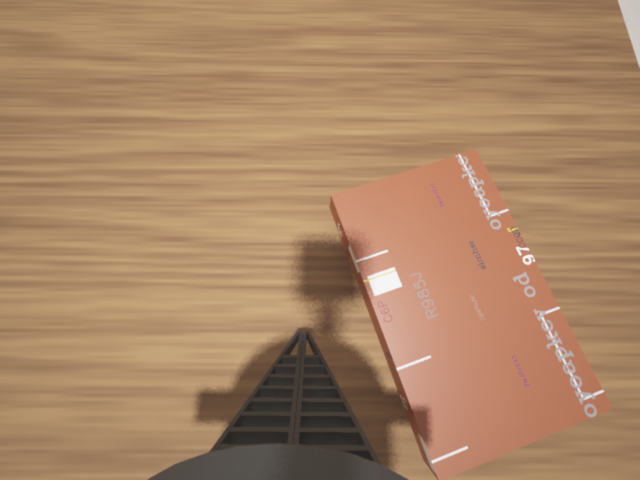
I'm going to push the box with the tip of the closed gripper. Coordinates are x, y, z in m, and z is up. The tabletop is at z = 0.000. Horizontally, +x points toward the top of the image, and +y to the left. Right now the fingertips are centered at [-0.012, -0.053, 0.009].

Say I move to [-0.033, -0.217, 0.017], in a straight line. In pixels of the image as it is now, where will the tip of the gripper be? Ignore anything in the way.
[632, 380]

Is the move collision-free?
No.

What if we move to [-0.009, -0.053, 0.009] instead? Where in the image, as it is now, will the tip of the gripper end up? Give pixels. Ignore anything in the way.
[303, 329]

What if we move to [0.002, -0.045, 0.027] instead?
[284, 305]

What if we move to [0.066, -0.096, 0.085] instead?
[417, 113]

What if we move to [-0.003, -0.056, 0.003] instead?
[309, 317]

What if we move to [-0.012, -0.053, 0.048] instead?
[298, 340]
